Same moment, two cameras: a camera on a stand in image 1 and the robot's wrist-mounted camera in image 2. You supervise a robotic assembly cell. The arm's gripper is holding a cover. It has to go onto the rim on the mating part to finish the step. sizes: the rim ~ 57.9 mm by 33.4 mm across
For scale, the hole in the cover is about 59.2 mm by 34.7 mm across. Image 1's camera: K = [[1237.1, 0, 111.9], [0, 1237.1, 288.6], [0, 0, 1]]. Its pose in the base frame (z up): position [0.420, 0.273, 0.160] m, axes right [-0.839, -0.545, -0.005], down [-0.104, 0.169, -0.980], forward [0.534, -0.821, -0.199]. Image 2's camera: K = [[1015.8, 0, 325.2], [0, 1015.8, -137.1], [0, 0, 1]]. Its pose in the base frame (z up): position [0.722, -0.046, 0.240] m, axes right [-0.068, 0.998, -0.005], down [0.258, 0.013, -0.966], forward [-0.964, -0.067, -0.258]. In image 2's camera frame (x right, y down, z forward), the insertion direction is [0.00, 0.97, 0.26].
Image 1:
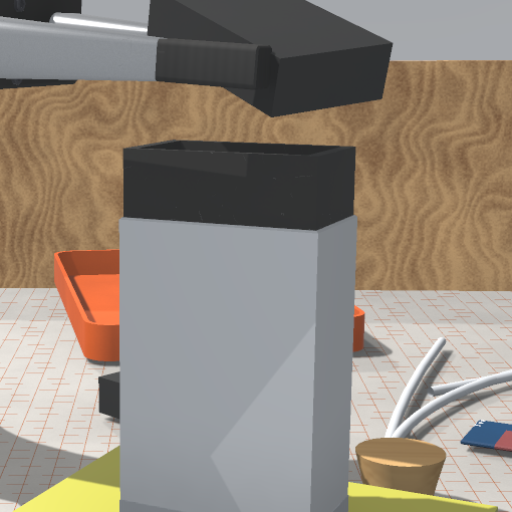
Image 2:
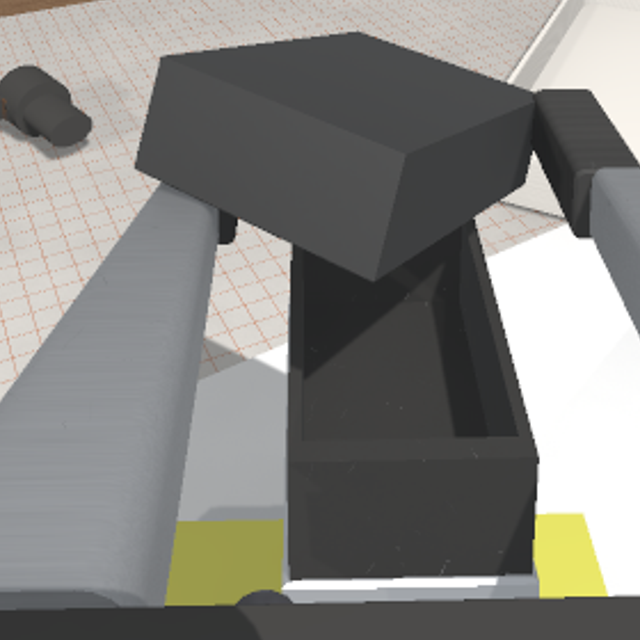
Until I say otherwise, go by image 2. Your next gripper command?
Tilt the cover's upper end 13.4 degrees left and 14.2 degrees closer to the camera, pivoting on its bottom. Twist it 31.3 degrees counterclockwise, as seen from its upper end. Move the cover 7.0 mm right and 2.4 mm closer to the camera. Then guide it straight on.
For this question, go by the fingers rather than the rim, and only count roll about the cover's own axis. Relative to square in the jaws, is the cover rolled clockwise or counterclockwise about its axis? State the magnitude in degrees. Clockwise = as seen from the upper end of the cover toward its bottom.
29.6 degrees clockwise
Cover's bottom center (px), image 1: (259, 69)
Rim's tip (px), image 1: (239, 147)
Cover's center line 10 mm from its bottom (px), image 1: (264, 35)
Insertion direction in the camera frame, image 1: [0.00, 0.98, 0.20]
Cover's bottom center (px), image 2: (351, 178)
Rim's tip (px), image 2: (394, 310)
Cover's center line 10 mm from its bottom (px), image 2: (366, 117)
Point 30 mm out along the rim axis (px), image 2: (397, 141)
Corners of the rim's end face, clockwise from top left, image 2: (291, 205), (470, 202), (539, 457), (286, 462)
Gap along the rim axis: 21.9 mm
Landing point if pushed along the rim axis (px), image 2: (351, 298)
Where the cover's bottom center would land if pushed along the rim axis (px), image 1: (258, 145)
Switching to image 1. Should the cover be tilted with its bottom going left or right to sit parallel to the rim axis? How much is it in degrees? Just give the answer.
6.5 degrees right
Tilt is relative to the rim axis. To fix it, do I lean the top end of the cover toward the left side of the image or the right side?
Left side
